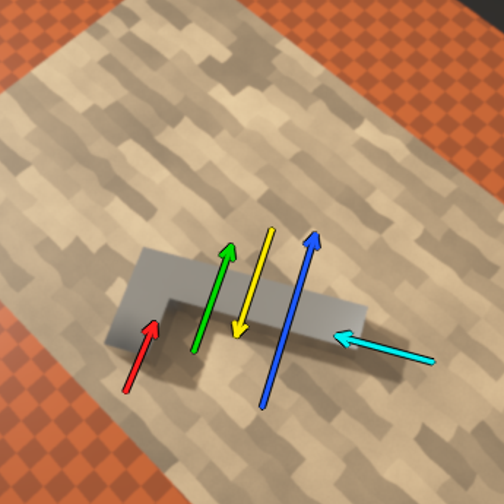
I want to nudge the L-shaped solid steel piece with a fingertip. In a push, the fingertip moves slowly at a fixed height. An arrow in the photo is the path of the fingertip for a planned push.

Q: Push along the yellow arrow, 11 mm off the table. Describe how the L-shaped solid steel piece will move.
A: It slides, and turns clockwise by about 25° (seen from above).
